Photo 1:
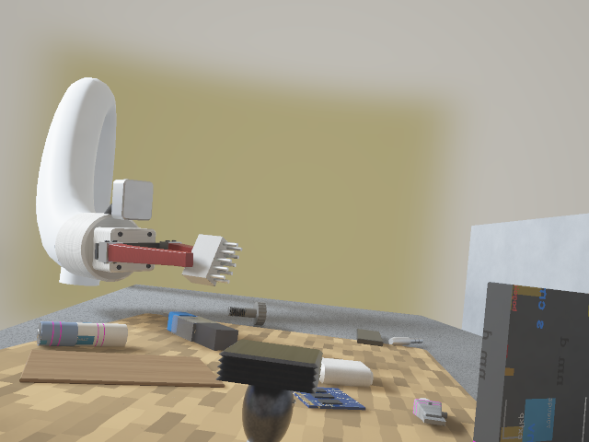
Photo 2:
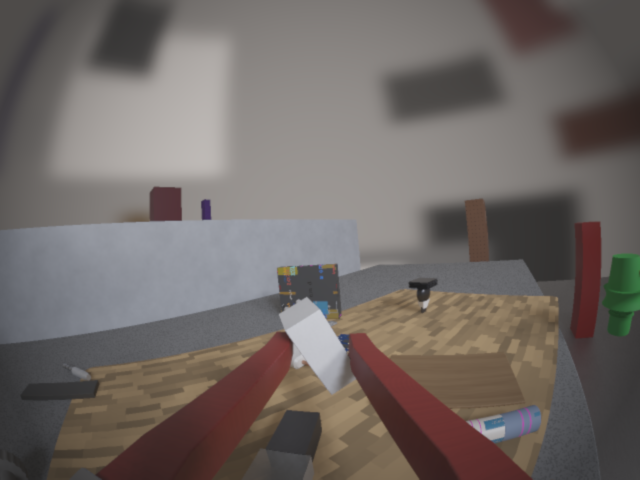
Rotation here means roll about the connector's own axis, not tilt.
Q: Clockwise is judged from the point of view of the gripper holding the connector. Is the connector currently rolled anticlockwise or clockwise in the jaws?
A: Anticlockwise
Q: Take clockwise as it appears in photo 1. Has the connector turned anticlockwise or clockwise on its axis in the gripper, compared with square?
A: Clockwise
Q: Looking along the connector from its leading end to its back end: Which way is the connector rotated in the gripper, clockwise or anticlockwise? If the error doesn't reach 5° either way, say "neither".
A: Clockwise
